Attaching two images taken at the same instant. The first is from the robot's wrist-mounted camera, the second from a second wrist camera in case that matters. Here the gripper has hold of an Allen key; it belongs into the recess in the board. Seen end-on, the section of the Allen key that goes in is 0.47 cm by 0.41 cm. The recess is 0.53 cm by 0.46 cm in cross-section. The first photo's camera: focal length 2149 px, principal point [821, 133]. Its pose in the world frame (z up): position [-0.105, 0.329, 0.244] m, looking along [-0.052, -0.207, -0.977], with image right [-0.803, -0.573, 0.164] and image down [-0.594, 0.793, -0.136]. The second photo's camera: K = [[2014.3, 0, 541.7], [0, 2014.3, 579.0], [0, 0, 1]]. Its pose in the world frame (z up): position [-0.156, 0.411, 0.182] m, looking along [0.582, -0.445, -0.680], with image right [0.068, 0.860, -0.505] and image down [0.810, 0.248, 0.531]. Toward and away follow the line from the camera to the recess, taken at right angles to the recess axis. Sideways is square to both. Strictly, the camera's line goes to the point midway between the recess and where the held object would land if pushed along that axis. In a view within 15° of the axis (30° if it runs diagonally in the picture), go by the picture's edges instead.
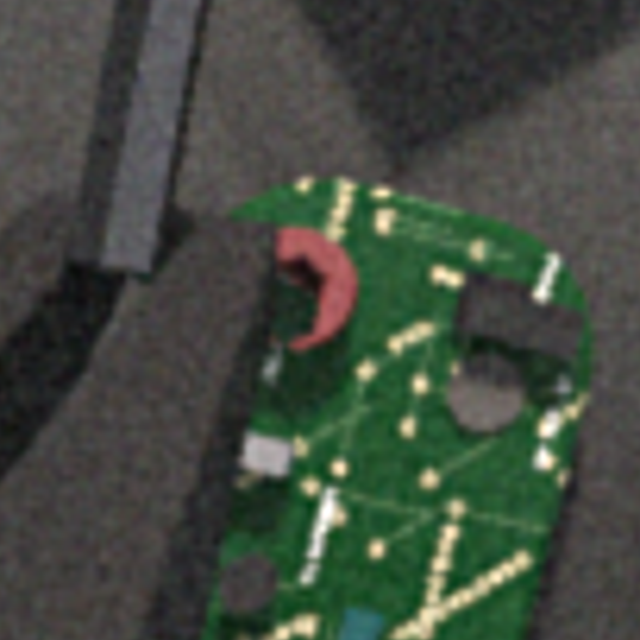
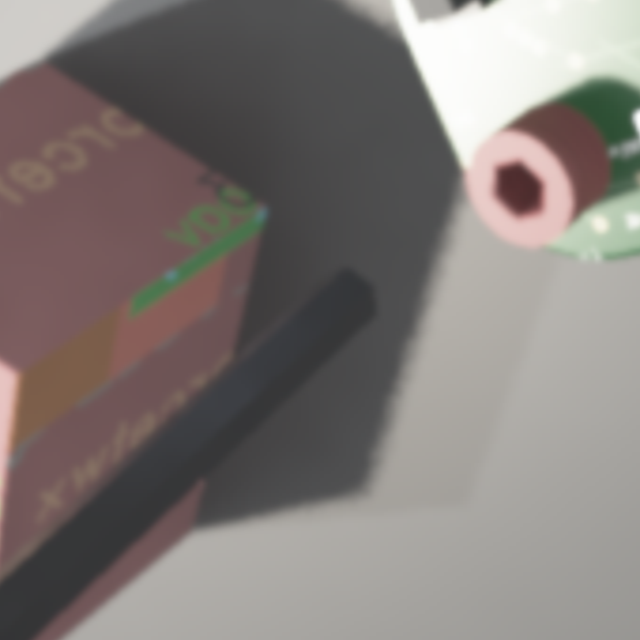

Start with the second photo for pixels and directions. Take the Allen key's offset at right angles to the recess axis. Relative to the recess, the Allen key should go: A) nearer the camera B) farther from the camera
B

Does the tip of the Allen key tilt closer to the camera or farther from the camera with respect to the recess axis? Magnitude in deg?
closer, 2 deg

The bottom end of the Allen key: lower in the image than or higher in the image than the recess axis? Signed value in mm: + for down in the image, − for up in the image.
-1

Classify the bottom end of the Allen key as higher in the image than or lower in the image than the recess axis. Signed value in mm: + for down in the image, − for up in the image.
-1

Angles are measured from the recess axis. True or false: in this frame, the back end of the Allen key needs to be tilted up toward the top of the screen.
True

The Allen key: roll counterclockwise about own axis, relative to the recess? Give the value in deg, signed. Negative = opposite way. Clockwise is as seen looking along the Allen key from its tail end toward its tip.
6

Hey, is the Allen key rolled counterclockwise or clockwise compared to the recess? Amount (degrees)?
counterclockwise, 6 deg
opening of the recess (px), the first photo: [295, 286]
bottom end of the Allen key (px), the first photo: [291, 314]
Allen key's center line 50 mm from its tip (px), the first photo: [149, 236]
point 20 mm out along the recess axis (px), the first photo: [276, 269]
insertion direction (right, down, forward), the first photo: [-0.16, 0.14, 0.98]
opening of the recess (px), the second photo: [518, 189]
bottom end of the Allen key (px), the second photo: [354, 292]
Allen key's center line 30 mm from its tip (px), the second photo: [94, 531]
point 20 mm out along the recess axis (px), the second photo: [383, 295]
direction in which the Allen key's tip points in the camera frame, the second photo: [0.48, -0.59, 0.65]
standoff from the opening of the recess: 26 mm
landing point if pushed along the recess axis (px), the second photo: [537, 152]
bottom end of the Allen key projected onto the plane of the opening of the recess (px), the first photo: [314, 331]
